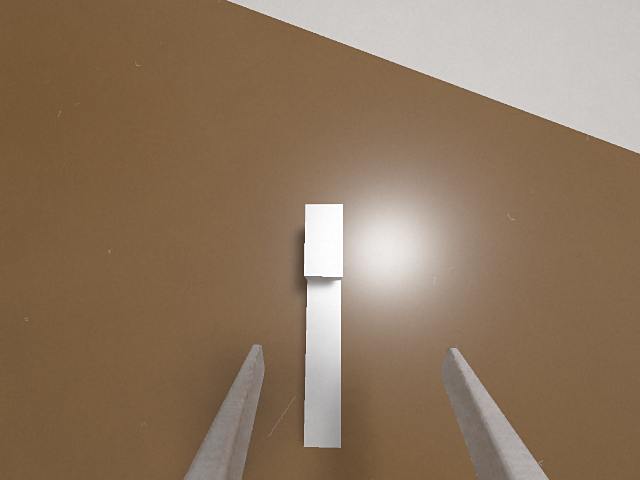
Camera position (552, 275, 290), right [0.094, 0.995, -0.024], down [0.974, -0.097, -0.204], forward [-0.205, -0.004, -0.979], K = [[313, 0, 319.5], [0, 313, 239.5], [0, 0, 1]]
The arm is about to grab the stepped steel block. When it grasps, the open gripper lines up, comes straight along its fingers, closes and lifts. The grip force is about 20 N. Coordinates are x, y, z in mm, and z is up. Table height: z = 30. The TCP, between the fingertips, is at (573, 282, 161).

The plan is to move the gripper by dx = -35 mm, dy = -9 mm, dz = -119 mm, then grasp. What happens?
It's held firmly, and lifts cleanly.

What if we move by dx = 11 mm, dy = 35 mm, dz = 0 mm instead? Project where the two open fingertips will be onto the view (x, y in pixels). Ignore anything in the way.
(355, 377) and (540, 381)

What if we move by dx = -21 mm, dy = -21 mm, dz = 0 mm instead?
(209, 306) and (382, 309)
